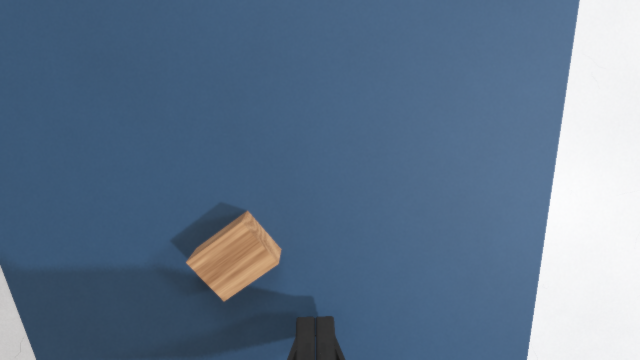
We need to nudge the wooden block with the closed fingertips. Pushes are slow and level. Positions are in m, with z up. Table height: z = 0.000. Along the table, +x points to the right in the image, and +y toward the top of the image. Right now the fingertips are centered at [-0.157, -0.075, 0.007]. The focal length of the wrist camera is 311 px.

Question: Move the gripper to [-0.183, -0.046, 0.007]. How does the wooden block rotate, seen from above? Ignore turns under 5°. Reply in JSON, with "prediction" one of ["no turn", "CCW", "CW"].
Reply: {"prediction": "no turn"}

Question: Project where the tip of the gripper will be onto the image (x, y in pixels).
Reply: [247, 269]
